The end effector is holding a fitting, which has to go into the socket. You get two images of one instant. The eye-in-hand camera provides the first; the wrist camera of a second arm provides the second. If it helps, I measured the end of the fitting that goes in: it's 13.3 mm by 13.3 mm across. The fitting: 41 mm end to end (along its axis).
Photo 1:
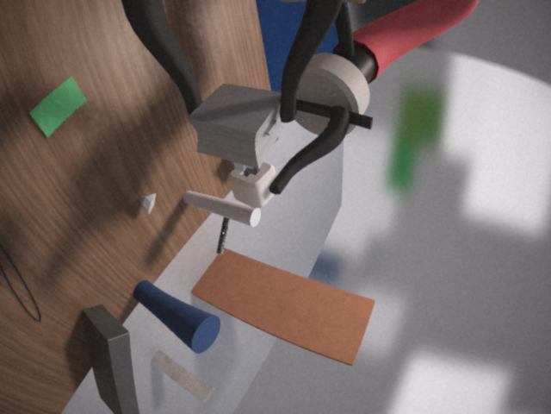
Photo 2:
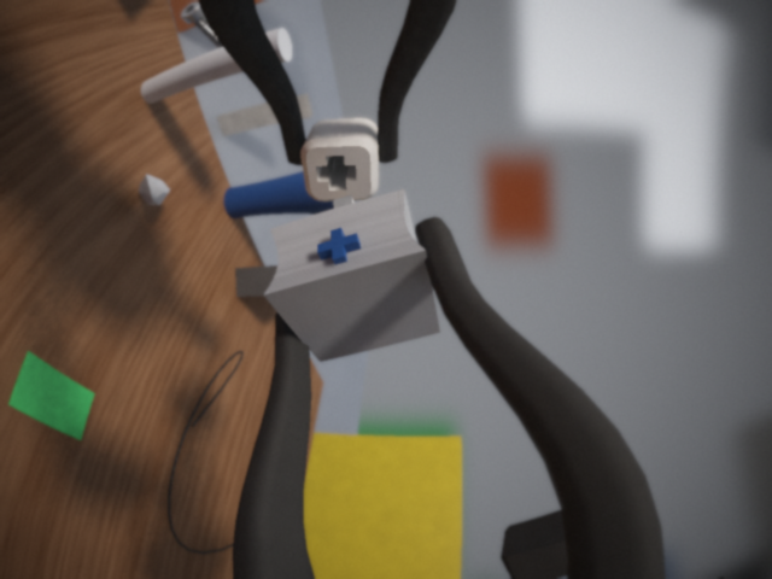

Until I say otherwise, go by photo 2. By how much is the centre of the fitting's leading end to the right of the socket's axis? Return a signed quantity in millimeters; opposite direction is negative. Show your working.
Tip at x=348, y=212, socket at x=336, y=173
Gap along the axis ≈ 12.4 mm
Pushed straight in, it lands at x=351, y=191
Its miss has a component of 17.9 px to the right
Scale that way ≈ 2.88 px/mm
Offset = 17.9 / 2.88 = 6.2 mm
=> 6.2

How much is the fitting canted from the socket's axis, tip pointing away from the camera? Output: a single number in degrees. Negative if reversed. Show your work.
If it were straight, the fitting would be seen about 36° from end-on
It's seen about 38° from end-on
Its tail end leans 38 - 36 = 2° further from the camera, so its tip points nearer to the camera
=> -2

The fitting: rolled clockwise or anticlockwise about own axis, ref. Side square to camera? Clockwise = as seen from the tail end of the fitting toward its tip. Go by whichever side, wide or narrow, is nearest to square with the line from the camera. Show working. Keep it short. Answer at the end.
Across its tip, its midline runs from x=329, y=217 to x=367, y=206
Square to the camera, that would run from x=328, y=214 to x=367, y=209
So it's rolled about 11° anticlockwise
=> Anticlockwise

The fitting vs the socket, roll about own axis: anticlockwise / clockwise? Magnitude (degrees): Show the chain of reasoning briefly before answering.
Across its tip, its midline runs from x=329, y=217 to x=367, y=206
Matched to the socket, that would run from x=328, y=214 to x=367, y=209
So it's rolled about 13° anticlockwise
=> Anticlockwise, 13°

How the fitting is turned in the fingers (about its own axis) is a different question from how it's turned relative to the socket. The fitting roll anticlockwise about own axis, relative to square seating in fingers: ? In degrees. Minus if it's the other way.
-22

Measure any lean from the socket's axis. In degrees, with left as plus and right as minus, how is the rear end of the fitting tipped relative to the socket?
-10°

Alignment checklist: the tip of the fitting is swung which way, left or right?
left

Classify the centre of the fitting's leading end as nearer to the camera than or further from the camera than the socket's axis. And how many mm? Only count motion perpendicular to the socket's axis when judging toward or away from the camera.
Further, 6.4 mm

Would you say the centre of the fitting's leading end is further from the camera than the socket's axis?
Yes
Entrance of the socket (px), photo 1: x=249, y=169
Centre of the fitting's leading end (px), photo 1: x=244, y=162
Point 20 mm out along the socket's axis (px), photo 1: x=244, y=143
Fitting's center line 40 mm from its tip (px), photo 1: x=237, y=106
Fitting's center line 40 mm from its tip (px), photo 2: x=362, y=312
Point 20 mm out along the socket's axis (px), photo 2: x=328, y=206
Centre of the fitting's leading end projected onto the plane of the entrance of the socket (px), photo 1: x=248, y=178
